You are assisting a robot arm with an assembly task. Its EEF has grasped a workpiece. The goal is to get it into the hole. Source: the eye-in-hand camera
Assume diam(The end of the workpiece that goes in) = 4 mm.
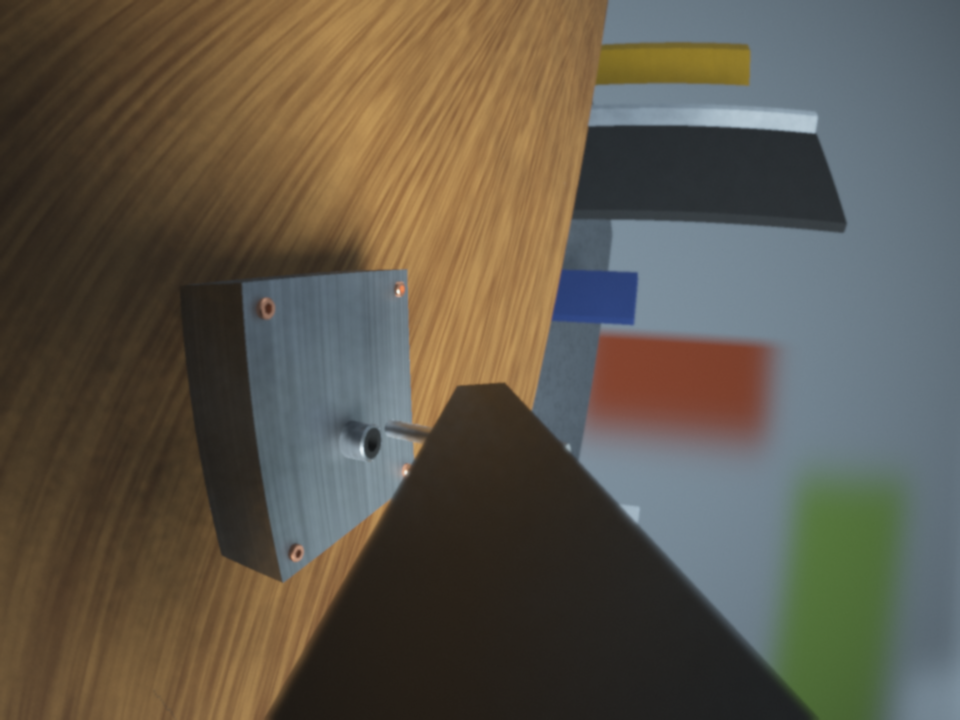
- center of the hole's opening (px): (372, 443)
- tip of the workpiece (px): (388, 427)
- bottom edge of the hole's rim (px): (371, 452)
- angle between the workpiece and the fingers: 62 degrees
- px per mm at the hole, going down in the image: 4.0
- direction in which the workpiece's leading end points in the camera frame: [-0.90, -0.10, 0.42]
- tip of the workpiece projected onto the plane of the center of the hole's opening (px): (359, 422)
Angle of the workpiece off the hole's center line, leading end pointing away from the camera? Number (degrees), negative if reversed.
3
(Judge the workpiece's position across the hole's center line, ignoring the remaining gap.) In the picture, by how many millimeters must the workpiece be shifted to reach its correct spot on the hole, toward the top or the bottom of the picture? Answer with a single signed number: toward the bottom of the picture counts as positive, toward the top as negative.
+4.3 mm
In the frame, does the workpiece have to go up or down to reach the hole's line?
It has to go down in the frame.
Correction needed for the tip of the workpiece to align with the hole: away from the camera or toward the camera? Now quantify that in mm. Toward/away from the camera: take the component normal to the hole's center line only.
away, 7.3 mm
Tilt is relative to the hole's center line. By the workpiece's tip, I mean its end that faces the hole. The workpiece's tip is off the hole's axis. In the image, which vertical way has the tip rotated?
Up
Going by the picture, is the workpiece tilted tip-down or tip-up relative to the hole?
tip-up
